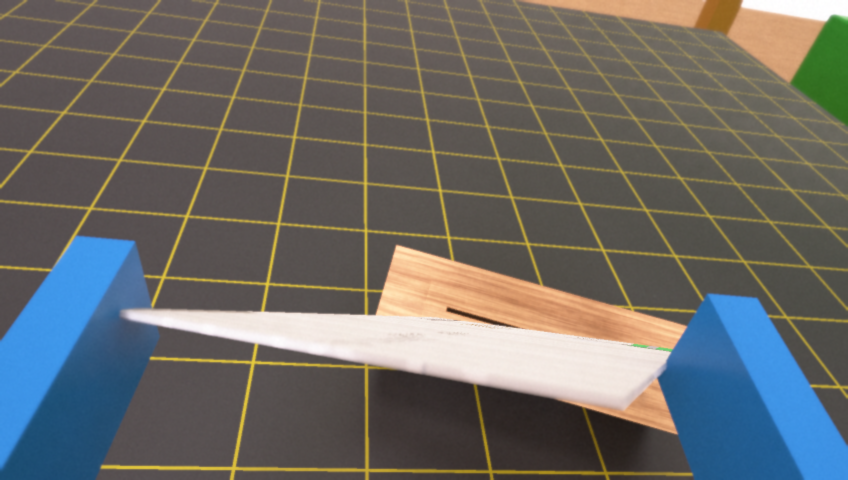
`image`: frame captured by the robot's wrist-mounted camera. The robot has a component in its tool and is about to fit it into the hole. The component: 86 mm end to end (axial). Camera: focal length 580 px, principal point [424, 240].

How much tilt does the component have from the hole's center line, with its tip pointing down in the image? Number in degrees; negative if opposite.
-1

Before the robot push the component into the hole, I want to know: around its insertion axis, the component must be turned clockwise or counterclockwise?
Clockwise

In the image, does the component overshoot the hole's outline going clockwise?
No.

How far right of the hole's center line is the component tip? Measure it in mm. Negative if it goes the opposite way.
-4.5

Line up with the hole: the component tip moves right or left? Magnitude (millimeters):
Right, 4.5 mm

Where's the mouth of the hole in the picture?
[538, 335]

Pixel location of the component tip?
[546, 334]

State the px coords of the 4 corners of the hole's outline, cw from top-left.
[450, 307], [630, 359], [628, 363], [449, 312]

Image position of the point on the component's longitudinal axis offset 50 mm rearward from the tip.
[459, 338]

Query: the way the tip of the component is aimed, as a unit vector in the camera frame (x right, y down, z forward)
[0.44, 0.13, 0.89]

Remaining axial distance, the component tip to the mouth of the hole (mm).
Hard to tell from nearly end-on: probably 27 to 45 mm. A look from the side would help.

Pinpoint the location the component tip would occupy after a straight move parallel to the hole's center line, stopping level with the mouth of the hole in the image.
[522, 333]
